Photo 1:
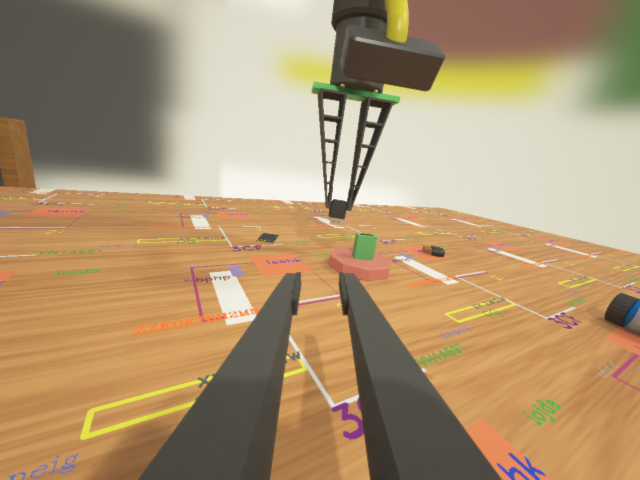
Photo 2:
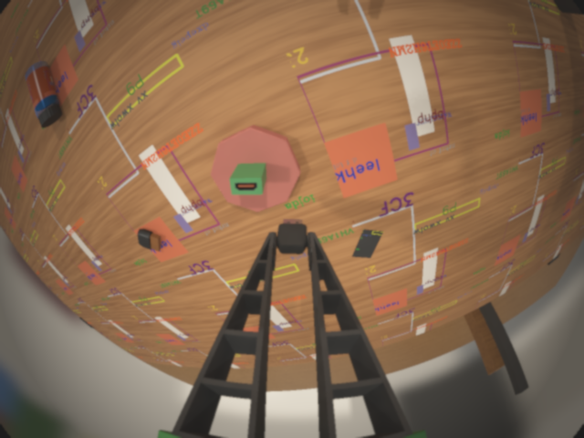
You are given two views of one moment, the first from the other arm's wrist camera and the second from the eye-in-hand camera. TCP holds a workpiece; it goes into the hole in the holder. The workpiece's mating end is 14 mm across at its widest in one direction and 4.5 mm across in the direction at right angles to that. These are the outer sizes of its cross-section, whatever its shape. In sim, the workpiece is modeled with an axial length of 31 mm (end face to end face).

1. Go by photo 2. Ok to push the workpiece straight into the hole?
No. Shift the workpiece 37.1 mm left and 21.9 mm closer to the camera. Then slide it straight in.
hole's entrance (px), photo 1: [366, 234]
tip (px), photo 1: [335, 224]
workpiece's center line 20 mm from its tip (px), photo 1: [338, 208]
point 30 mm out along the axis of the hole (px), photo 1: [371, 208]
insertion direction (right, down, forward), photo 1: [-0.13, 0.95, 0.28]
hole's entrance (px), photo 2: [246, 186]
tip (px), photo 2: [293, 221]
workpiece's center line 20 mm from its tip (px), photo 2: [292, 238]
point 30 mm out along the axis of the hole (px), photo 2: [236, 210]
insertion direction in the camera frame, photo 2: [0.00, -0.57, 0.82]
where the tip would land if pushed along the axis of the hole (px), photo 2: [293, 220]
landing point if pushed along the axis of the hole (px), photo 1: [334, 225]
